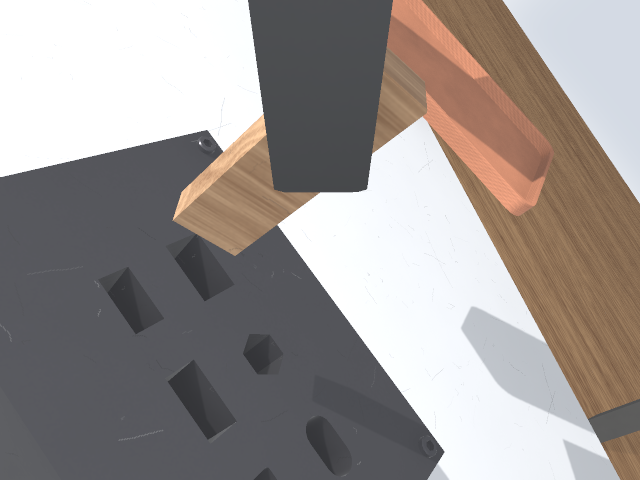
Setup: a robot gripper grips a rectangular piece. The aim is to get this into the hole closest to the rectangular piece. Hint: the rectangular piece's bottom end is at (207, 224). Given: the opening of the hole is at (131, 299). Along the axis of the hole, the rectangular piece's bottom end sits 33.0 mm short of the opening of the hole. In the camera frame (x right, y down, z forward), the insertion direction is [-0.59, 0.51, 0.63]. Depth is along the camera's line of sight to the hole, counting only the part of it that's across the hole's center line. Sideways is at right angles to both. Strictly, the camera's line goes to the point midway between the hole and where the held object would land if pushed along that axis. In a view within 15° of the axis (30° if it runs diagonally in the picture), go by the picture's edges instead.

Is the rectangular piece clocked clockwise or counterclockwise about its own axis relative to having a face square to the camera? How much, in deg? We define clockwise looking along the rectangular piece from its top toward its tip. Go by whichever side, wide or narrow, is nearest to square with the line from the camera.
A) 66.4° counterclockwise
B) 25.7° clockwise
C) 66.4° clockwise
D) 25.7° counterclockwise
D

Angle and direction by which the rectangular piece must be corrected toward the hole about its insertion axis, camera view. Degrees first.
38.9° clockwise

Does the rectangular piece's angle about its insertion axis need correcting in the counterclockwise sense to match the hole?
No.

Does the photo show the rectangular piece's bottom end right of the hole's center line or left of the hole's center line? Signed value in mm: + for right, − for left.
1.8

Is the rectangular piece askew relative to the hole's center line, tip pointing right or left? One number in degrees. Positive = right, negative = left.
-6.0

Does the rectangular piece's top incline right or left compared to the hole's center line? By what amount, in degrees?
right, 6.0°

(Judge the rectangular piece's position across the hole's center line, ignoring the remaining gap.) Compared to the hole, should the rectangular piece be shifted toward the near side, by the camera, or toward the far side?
Toward the near side, 1.3 mm.

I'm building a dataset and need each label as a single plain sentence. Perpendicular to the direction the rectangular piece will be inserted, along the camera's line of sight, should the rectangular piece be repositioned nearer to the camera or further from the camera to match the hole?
It should be repositioned nearer to the camera.

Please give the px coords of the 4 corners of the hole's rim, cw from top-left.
(97, 279), (128, 266), (164, 318), (135, 334)

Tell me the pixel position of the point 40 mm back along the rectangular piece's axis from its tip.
(350, 104)

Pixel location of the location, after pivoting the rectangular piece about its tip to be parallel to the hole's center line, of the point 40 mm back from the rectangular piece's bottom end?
(331, 84)

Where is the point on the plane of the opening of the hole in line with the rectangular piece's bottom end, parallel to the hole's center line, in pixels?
(141, 300)

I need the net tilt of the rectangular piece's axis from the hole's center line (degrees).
6.0°
